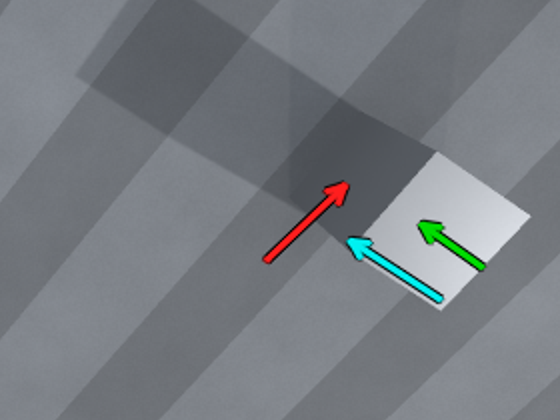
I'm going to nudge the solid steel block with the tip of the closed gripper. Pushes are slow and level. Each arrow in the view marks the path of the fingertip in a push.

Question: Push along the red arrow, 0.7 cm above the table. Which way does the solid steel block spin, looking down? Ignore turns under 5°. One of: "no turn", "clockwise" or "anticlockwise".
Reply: clockwise
